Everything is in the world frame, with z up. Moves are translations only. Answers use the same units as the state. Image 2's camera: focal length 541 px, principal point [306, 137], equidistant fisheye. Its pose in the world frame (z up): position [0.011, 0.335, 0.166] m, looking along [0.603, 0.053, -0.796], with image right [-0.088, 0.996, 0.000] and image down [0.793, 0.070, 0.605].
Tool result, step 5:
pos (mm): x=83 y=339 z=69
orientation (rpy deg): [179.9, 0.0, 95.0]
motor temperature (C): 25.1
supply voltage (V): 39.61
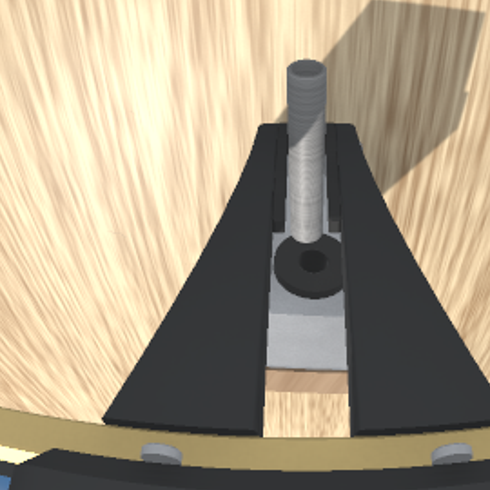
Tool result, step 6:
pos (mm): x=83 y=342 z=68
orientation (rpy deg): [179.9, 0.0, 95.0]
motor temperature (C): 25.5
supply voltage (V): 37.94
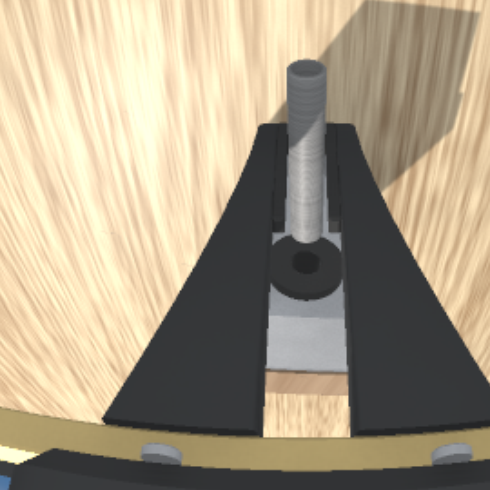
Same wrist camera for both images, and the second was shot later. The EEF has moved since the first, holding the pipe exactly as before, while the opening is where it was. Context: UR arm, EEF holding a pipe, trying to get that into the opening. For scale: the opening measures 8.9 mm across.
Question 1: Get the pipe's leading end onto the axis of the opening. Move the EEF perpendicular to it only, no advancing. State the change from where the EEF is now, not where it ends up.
x=0 y=2 z=-8
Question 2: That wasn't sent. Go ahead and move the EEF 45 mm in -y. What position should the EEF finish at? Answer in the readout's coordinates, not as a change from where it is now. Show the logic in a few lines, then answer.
Now at x=83 y=342 z=68
Move by x=0 y=-45 z=0
x: 83 + 0 = 83
y: 342 - 45 = 297
z: 68 + 0 = 68
Answer: x=83 y=297 z=68
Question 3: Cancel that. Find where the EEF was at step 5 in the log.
x=83 y=339 z=69
